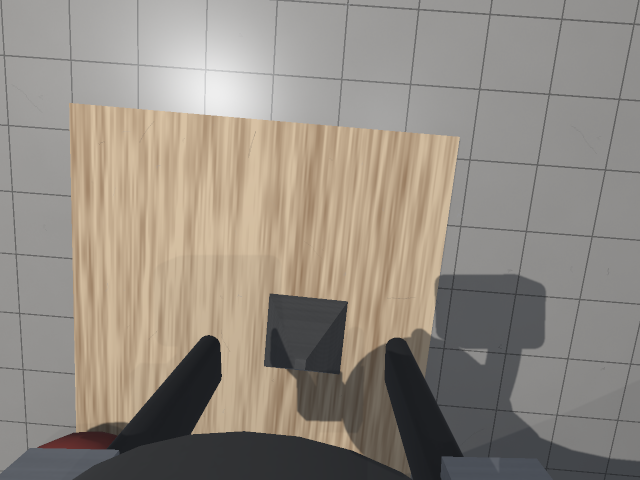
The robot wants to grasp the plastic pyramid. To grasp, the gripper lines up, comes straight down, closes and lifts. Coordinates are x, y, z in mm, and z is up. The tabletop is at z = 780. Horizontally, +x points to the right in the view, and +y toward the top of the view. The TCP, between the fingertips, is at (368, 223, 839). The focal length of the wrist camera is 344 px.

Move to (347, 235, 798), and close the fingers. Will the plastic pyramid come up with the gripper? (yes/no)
no

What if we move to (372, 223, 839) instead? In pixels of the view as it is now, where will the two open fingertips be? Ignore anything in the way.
(233, 361) and (397, 363)

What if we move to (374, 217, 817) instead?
(251, 350) and (391, 351)

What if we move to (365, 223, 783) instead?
(248, 309) and (362, 310)

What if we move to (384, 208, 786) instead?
(282, 338) and (398, 339)

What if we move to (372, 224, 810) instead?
(249, 326) and (384, 328)

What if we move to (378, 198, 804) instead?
(266, 373) and (393, 375)

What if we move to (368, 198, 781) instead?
(255, 351) and (367, 352)

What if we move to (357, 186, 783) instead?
(236, 372) and (348, 373)
